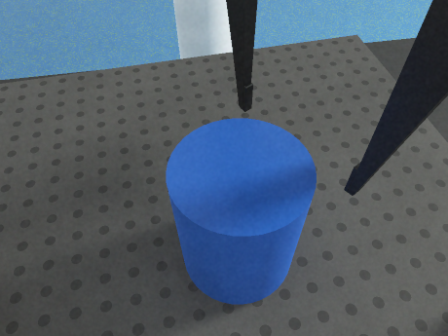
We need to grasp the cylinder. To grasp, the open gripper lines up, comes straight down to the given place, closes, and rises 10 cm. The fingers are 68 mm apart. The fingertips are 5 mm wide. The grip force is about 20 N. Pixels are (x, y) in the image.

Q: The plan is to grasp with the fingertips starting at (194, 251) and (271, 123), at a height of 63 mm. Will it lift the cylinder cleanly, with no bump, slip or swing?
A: Yes
